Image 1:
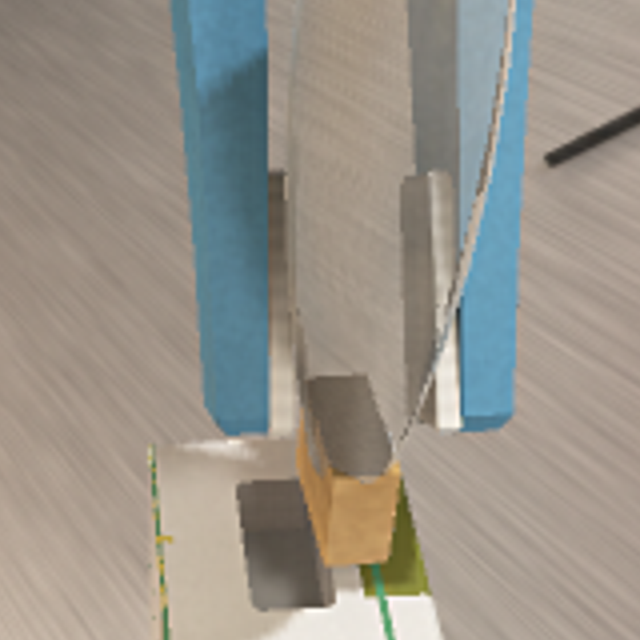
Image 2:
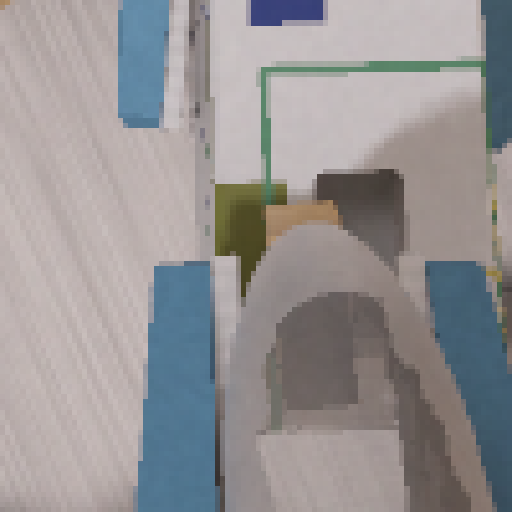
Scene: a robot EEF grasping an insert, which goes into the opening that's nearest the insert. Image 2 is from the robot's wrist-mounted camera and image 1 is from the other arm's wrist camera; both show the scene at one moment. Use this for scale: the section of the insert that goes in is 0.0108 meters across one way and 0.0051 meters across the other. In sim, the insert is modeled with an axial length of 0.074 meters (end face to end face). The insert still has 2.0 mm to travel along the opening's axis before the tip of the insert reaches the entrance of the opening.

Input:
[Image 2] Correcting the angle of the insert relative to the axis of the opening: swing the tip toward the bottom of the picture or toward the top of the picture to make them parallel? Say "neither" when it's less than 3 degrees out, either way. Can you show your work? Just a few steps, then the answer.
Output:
Tip at [305, 282]
30 mm back along its center line: [336, 422]
If it were straight, that would be at [352, 373]
The difference has a component of 49.8 px toward the bottom of the picture
At about 19.69 px/mm, that's 49.8 / 19.69 = 2.5 mm
Its tail end leans asin(2.5 / 30) = 5° that way, so its tip points toward the top of the picture
Answer: Down
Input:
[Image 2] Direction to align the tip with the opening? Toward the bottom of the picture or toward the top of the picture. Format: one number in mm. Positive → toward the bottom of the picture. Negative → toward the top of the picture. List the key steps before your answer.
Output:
Tip at [305, 282], opening at [363, 262]
Gap along the axis ≈ 2.0 mm
Pushed straight in, it lands at [303, 277]
Its miss has a component of 15.0 px toward the bottom of the picture
Scale that way ≈ 15.21 px/mm
Offset = 15.0 / 15.21 = 1.0 mm
Answer: -1.0
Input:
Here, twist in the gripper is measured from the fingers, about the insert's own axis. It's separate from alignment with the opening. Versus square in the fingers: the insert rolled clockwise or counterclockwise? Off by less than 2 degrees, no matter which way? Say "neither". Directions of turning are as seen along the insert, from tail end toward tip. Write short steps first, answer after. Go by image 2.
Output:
Across its tip, its midline runs from [272, 285] to [339, 279]
Square in the fingers, that would run from [272, 282] to [339, 282]
So it's rolled about 4° counterclockwise
Answer: Counterclockwise
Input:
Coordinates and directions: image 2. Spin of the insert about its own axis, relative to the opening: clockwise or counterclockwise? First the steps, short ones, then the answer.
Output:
Across its tip, its midline runs from [272, 285] to [339, 279]
Matched to the opening, that would run from [272, 283] to [339, 281]
So it's rolled about 3° counterclockwise
Answer: Counterclockwise
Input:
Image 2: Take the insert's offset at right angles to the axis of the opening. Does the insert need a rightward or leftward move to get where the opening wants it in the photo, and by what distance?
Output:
Rightward, 4.4 mm
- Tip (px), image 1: [339, 513]
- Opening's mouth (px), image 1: [284, 541]
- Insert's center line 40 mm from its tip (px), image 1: [393, 78]
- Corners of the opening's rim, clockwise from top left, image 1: [234, 481], [314, 477], [338, 606], [252, 611]
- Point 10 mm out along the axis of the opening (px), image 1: [290, 456]
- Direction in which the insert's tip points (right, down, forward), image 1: [-0.03, 0.87, 0.49]
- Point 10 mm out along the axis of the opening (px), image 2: [380, 286]
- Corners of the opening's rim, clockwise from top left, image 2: [314, 171], [403, 169], [413, 355], [322, 358]
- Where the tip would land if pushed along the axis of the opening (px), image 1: [338, 529]
